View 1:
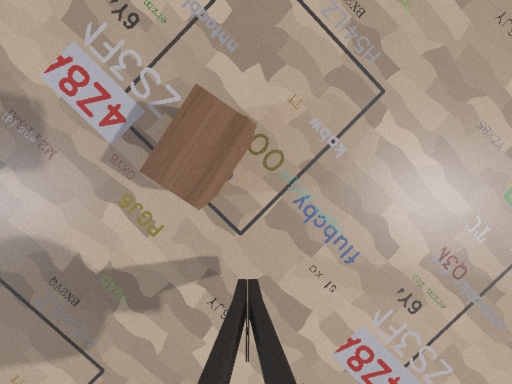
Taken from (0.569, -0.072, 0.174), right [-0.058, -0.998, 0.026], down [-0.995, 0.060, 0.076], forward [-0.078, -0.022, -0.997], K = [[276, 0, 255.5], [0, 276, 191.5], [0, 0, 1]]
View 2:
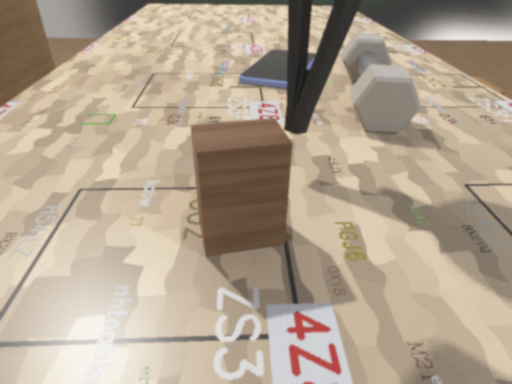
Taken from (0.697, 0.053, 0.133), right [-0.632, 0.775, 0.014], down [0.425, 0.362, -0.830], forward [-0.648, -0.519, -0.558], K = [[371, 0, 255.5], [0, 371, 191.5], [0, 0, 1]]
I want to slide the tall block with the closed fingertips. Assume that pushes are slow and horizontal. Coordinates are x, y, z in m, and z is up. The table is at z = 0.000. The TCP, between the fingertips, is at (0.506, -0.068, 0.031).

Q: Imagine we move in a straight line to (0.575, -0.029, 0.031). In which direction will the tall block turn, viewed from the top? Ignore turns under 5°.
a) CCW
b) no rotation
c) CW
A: c
